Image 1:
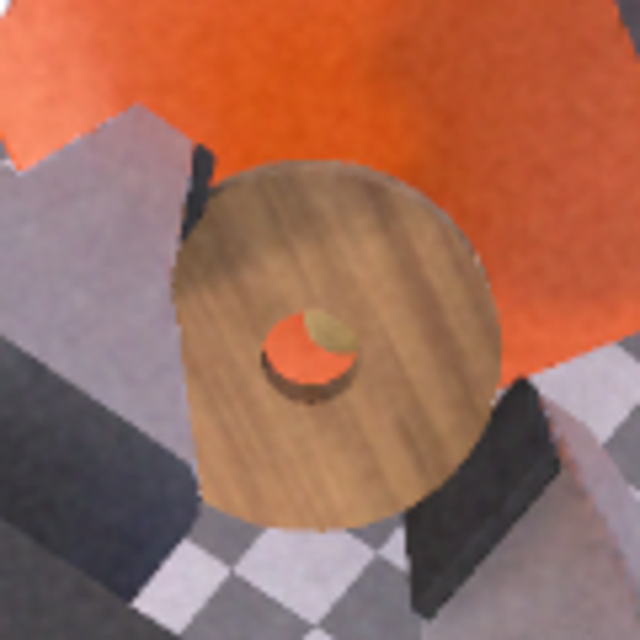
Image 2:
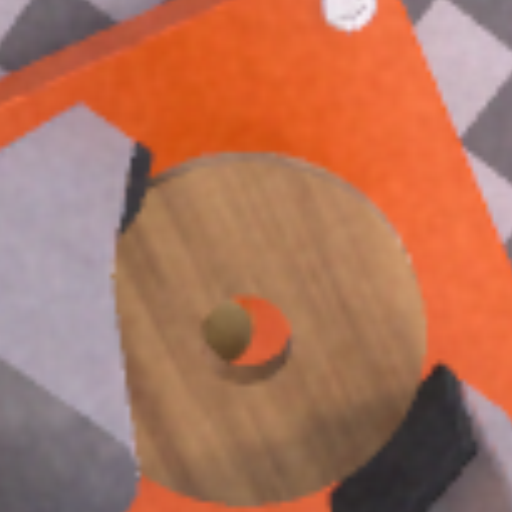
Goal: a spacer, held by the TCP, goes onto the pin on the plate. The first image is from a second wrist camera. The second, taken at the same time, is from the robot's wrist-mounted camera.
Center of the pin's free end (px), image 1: [343, 317]
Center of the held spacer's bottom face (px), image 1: [311, 339]
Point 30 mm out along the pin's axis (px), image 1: [343, 438]
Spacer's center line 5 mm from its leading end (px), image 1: [310, 358]
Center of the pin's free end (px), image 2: [215, 331]
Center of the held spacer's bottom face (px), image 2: [246, 323]
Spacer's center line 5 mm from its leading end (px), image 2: [246, 340]
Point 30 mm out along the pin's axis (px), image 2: [213, 458]
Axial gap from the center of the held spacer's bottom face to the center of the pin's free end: 1.9 mm
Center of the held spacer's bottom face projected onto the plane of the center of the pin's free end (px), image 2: [245, 316]
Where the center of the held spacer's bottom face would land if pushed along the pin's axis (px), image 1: [311, 332]
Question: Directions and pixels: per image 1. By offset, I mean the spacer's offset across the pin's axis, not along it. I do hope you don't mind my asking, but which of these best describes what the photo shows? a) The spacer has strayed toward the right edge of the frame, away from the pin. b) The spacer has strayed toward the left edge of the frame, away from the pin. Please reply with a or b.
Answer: b
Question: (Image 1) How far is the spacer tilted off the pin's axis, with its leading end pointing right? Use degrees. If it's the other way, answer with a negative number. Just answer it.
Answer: -1
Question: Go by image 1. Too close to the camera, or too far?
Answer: Too far.
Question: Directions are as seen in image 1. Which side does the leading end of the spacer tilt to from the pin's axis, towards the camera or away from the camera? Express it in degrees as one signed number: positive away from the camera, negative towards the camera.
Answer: -1
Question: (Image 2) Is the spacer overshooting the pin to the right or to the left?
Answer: right
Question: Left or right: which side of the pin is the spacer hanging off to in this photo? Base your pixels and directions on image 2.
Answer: right
